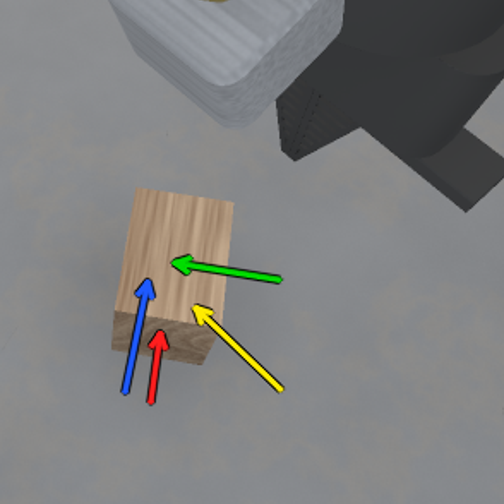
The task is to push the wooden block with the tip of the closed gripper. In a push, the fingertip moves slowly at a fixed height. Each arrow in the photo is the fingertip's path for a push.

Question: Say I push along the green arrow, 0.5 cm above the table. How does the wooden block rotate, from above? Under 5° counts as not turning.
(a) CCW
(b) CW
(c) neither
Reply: a
